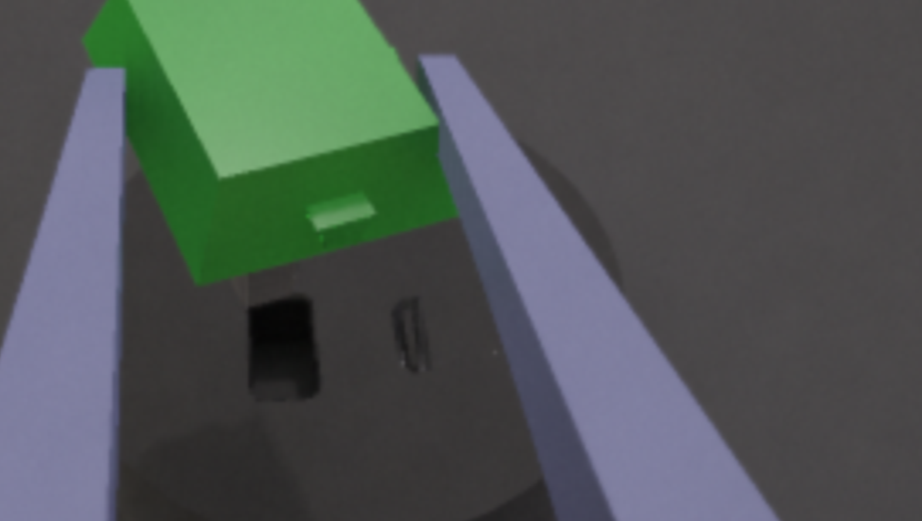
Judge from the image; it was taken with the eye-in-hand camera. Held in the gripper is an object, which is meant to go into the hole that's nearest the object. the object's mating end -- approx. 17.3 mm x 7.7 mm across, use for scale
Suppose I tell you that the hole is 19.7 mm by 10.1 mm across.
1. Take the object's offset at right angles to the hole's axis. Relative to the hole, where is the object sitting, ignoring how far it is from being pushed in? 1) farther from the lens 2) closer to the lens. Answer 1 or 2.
2

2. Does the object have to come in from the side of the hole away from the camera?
No

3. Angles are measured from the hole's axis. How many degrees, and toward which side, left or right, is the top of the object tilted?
8 degrees, right

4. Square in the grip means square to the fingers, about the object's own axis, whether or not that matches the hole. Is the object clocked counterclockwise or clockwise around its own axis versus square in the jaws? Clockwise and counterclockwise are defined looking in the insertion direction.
counterclockwise

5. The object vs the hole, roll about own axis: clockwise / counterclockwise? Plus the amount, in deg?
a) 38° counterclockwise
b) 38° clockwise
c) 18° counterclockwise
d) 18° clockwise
c

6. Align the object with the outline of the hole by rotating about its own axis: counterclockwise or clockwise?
clockwise

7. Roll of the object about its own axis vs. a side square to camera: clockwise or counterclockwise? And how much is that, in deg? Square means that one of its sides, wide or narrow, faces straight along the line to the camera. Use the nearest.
counterclockwise, 28°
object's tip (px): [245, 258]
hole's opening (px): [282, 346]
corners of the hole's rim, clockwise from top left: [246, 299], [309, 294], [319, 395], [253, 400]
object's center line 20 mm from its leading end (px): [259, 162]
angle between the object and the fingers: 71°
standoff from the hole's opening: 27 mm
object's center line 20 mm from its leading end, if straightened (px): [237, 163]
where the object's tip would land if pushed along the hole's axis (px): [254, 367]
